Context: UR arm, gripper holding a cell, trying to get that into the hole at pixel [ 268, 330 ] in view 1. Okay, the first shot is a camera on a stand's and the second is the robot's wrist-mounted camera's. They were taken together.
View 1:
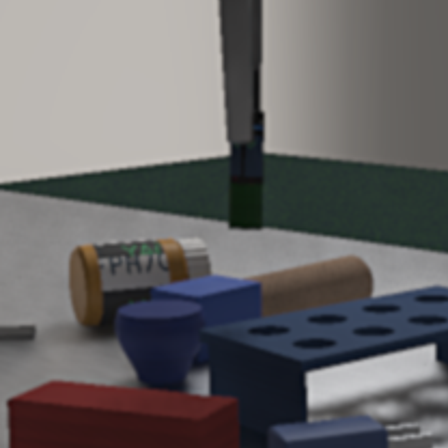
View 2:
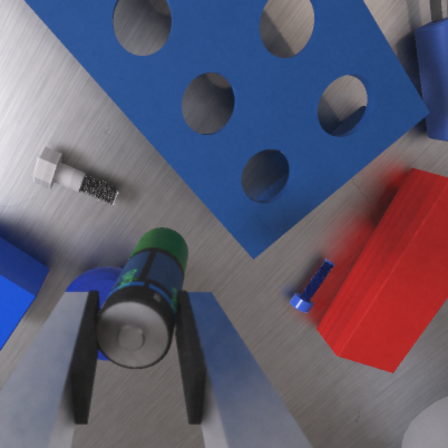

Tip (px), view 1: (245, 229)
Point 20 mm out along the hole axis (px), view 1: (268, 281)
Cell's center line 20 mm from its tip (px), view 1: (246, 182)
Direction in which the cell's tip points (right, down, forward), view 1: [-0.03, 1.00, 0.01]
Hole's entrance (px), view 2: (267, 177)
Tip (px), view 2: (162, 252)
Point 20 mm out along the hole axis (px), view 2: (285, 188)
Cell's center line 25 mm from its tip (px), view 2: (150, 285)
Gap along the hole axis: 34.8 mm
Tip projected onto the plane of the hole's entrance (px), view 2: (157, 221)
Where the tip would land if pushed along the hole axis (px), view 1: (246, 310)
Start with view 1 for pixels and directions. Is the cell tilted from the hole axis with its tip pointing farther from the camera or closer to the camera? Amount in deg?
9 degrees closer
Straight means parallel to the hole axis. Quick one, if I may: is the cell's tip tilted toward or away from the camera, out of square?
Toward
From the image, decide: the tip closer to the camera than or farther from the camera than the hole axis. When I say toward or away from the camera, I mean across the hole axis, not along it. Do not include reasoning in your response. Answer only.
Farther
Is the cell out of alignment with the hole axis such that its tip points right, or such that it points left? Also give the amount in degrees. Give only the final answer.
2 degrees left
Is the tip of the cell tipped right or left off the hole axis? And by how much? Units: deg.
2 degrees left
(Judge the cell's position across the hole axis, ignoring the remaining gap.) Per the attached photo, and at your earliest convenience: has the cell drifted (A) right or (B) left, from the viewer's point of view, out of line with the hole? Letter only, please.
B
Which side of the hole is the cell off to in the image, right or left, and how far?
Left, 8.8 mm
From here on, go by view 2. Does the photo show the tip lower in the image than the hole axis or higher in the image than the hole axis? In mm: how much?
14.4 mm lower
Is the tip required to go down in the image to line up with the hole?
No
